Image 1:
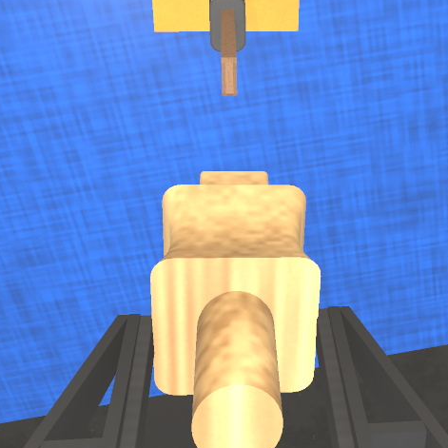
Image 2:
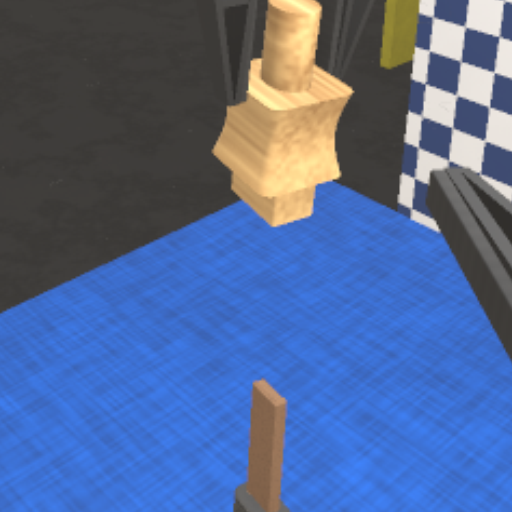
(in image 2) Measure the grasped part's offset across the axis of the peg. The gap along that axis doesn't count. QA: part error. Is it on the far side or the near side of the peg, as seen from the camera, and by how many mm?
Far side, 3.4 mm
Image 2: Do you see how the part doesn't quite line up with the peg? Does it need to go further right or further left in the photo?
It needs to go further right.
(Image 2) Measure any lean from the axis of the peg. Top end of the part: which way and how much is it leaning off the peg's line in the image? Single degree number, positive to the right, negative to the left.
3°
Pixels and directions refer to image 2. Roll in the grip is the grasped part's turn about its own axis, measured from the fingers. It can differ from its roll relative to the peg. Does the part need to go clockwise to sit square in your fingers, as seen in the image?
No
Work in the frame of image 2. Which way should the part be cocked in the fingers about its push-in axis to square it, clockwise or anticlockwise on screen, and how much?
anticlockwise, 2°
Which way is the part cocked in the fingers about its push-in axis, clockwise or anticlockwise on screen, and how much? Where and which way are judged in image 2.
clockwise, 2°
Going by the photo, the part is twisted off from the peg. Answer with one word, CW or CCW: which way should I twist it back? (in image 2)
CCW
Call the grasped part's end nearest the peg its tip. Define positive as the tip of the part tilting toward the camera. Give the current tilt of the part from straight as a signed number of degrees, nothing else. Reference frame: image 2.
-3
